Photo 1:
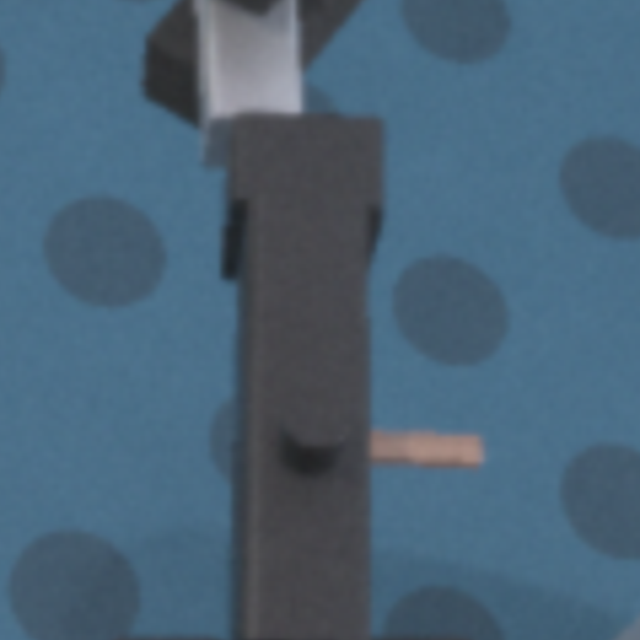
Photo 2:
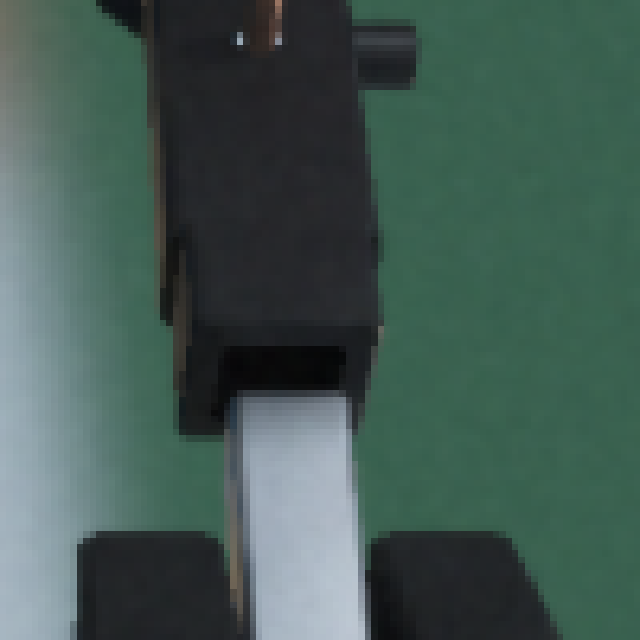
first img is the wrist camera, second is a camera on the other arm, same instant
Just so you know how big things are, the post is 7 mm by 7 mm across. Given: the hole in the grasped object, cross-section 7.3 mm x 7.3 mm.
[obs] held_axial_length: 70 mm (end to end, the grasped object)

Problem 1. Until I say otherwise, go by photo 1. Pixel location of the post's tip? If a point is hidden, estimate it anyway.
[252, 143]

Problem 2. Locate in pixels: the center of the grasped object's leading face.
[301, 155]

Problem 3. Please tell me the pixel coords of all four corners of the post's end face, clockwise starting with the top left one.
[210, 115], [304, 116], [292, 171], [201, 170]

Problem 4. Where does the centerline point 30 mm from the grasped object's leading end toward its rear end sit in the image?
[297, 511]

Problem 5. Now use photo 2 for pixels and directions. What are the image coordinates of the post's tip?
[283, 428]

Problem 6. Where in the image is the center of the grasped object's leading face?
[277, 384]

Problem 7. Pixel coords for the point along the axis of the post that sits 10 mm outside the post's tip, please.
[272, 297]

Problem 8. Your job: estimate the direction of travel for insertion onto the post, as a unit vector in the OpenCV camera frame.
[0.01, 0.83, -0.56]

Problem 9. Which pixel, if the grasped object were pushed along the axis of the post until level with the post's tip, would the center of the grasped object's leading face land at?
[278, 391]

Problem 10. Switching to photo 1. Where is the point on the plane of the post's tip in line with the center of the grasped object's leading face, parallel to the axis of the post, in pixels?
[301, 149]

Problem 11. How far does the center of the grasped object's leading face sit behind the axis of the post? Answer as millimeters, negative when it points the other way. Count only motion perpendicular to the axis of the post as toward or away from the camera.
+1

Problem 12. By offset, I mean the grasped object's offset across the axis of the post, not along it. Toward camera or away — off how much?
1 mm away from the camera.

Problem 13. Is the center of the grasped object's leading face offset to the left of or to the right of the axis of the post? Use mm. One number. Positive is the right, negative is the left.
+4

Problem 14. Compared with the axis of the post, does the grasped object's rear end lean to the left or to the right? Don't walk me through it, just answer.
left

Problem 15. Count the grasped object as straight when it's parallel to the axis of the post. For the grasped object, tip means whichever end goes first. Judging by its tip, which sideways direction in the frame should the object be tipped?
Left
